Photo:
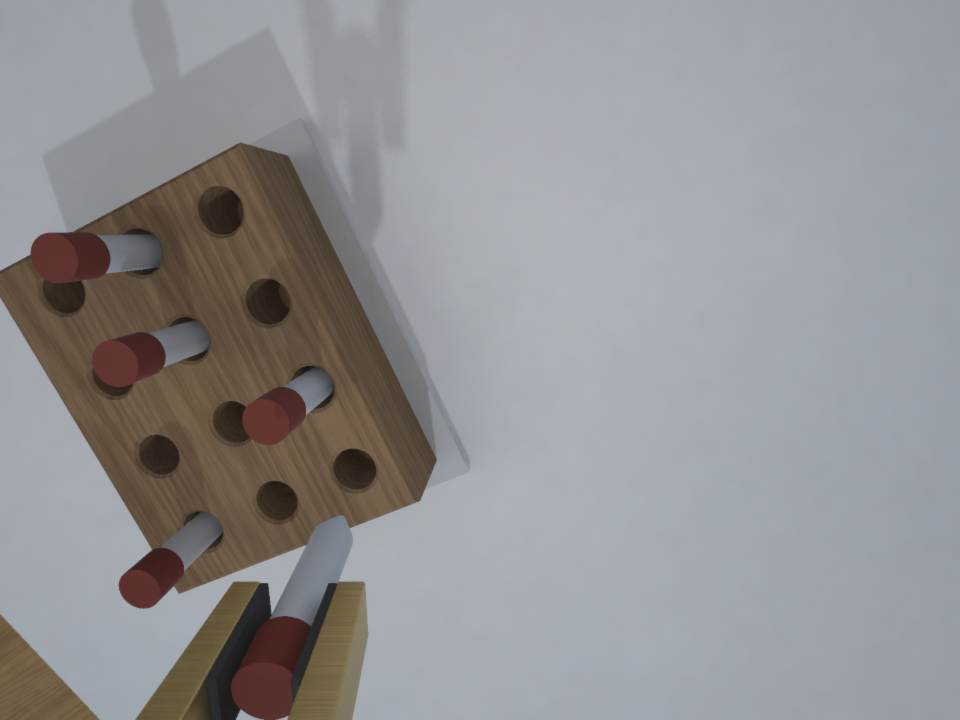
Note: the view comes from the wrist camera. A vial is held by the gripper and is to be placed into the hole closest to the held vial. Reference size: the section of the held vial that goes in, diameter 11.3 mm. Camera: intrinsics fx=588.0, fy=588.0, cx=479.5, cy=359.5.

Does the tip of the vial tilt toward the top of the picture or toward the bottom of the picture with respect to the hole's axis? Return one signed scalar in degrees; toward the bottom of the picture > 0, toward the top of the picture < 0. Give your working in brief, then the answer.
Tip at (341, 519)
50 mm back along its center line: (286, 645)
If it were straight, that would be at (264, 636)
The difference has a component of 8.3 px toward the bottom of the picture
At about 4.16 px/mm, that's 8.3 / 4.16 = 2.0 mm
Its back end leans asin(2.0 / 50) = 2° that way, so its tip points toward the top of the picture
So: -2
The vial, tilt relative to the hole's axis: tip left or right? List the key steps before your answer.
Tip at (341, 519)
50 mm back along its center line: (286, 645)
If it were straight, that would be at (264, 636)
The difference has a component of 20.5 px right
At about 4.63 px/mm, that's 20.5 / 4.63 = 4.4 mm
Its back end leans asin(4.4 / 50) = 5° that way, so its tip points left
So: left
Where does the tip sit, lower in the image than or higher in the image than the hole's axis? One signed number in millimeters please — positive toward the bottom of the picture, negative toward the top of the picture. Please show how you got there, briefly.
Tip at (341, 519), hole at (353, 470)
Gap along the axis ≈ 32.3 mm
Pushed straight in, it lands at (370, 473)
Its miss has a component of 2.6 px toward the bottom of the picture
Scale that way ≈ 2.7 px/mm
Offset = 2.6 / 2.7 = 1.0 mm
So: 1.0
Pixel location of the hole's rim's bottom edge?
(354, 490)
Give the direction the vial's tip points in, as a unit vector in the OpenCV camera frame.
[0.00, -0.27, 0.96]
